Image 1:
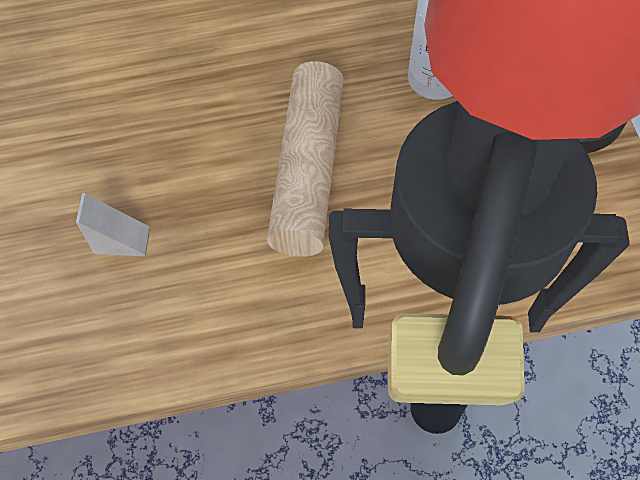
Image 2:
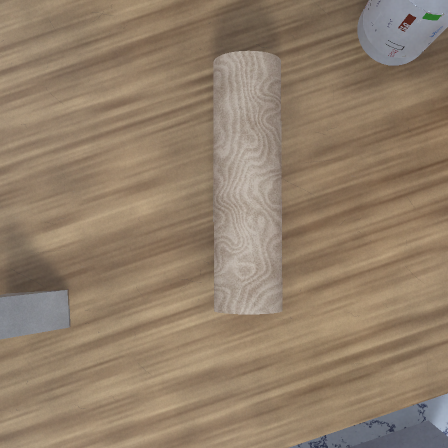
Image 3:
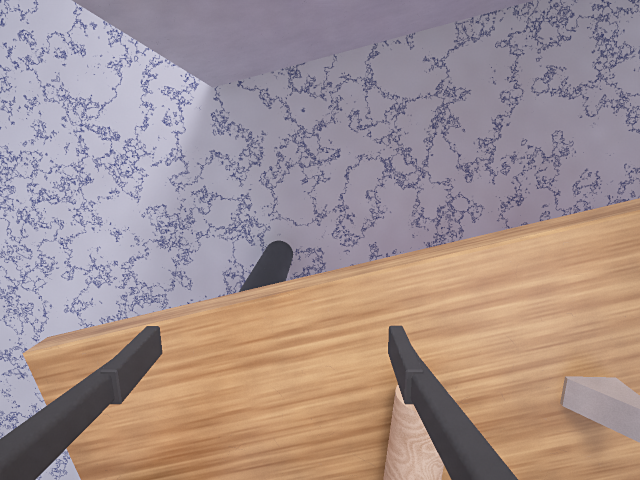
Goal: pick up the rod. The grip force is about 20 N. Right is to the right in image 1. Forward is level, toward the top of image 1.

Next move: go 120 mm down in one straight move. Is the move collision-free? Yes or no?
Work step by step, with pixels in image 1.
Path of the gripper's tip: (445, 320) to (422, 385)
Height above the table: 115 mm to -5 mm
After 115 mm, a finger hits the table at (348, 373).
Answer: No
